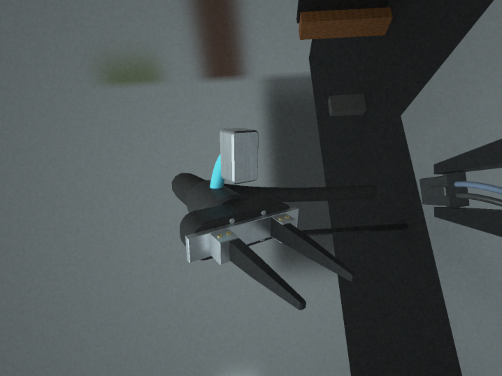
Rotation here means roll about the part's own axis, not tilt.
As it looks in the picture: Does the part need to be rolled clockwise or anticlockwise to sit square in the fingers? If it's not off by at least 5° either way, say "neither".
Clockwise

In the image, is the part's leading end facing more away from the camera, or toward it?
Away

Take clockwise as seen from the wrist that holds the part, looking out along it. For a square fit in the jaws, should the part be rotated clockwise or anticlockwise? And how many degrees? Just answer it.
Clockwise, 7°
